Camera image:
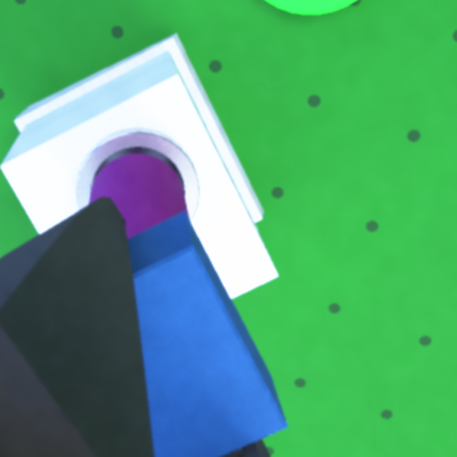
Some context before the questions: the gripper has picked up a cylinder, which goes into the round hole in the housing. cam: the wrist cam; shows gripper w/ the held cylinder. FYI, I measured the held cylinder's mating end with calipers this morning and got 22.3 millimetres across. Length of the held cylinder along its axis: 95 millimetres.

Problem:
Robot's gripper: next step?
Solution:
It's lined up and straight, so slide it straight in.
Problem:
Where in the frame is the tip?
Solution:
[137, 200]
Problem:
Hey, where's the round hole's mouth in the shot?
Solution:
[137, 193]
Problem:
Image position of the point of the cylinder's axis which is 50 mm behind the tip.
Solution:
[139, 273]
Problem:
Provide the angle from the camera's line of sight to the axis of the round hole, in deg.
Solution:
15°
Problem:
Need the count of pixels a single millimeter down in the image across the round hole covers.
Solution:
4.0
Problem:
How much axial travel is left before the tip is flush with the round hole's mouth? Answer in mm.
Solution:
Can't tell exactly when looking along the axis: probably 0 to 15 mm. A look from the side would help.
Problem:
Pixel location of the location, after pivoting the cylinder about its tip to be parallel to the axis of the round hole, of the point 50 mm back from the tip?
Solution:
[138, 273]
